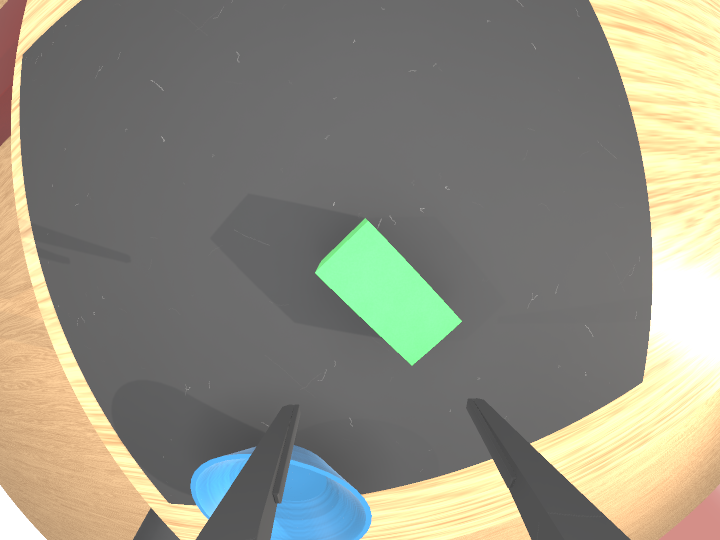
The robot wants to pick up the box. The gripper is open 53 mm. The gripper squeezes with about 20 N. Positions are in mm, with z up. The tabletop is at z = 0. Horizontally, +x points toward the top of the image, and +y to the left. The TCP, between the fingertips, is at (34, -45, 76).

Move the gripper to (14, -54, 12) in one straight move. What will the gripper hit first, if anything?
Nothing
